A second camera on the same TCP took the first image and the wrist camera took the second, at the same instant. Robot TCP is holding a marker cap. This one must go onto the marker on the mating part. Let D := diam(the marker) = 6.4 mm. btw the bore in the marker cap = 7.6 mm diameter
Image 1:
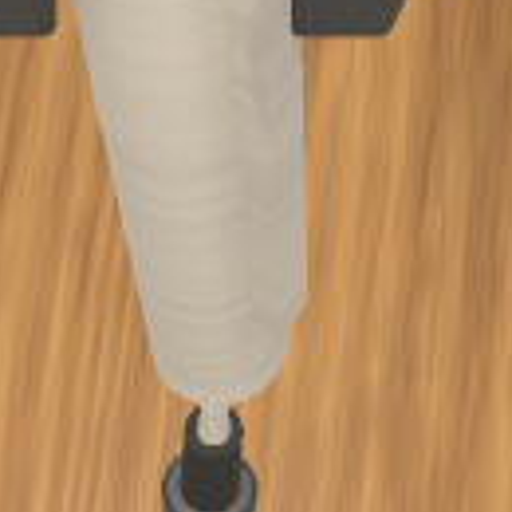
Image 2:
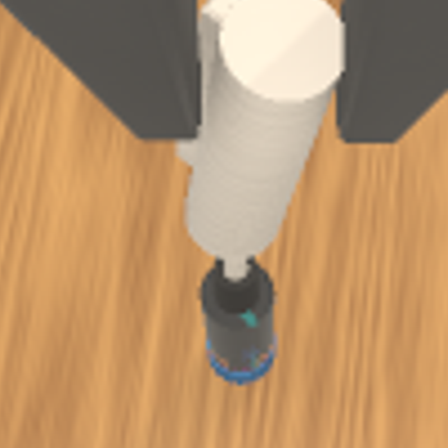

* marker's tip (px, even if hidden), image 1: x=216, y=387
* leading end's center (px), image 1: x=220, y=345
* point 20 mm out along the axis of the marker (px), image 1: x=226, y=241
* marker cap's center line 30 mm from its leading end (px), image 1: x=181, y=64
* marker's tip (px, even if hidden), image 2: x=234, y=250
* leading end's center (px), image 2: x=232, y=215
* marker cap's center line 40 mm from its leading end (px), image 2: x=274, y=76
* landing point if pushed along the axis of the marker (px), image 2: x=234, y=238
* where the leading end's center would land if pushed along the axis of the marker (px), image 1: x=216, y=402
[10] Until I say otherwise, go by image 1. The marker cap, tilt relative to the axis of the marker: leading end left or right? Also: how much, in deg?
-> right, 7 degrees
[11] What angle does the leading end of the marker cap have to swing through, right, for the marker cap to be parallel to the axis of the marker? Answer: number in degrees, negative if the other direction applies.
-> -7
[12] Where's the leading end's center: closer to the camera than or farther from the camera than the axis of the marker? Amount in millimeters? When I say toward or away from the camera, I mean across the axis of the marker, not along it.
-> closer, 2 mm
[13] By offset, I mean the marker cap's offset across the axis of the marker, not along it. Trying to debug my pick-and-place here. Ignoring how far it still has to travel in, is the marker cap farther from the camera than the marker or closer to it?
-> Closer
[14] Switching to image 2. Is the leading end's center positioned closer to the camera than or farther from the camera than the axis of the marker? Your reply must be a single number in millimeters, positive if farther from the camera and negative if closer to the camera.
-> +2
